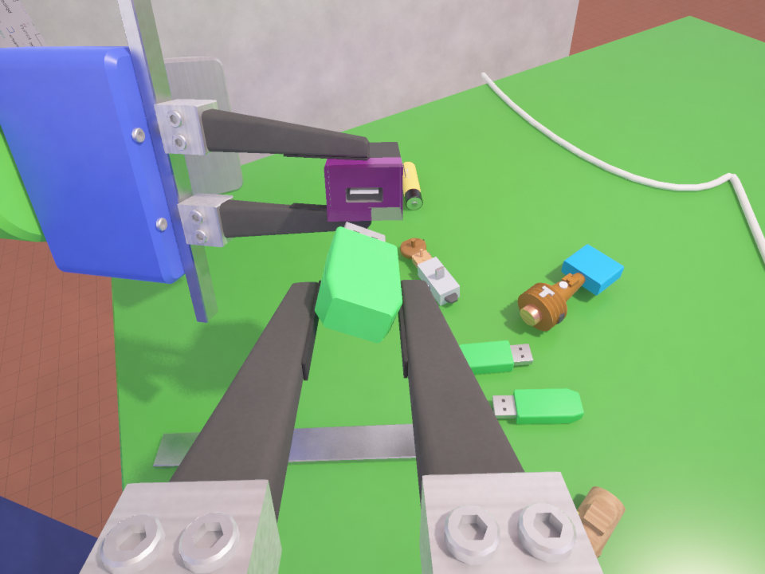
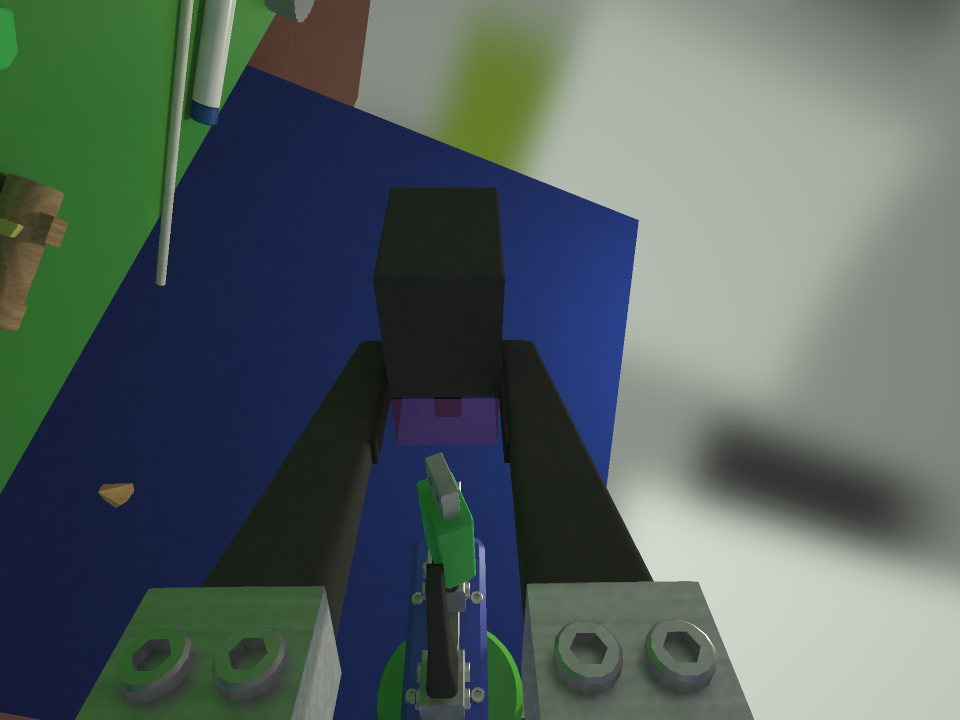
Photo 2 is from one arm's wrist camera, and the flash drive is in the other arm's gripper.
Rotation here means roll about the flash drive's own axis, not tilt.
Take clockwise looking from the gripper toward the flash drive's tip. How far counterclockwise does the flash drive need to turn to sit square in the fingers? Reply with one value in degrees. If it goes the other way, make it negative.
21

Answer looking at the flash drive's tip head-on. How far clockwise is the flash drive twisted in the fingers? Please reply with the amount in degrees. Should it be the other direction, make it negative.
-21

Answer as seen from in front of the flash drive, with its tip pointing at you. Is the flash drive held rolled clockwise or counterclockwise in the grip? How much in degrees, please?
21° counterclockwise

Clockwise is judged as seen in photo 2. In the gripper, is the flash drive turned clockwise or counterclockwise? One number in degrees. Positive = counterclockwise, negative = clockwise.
21
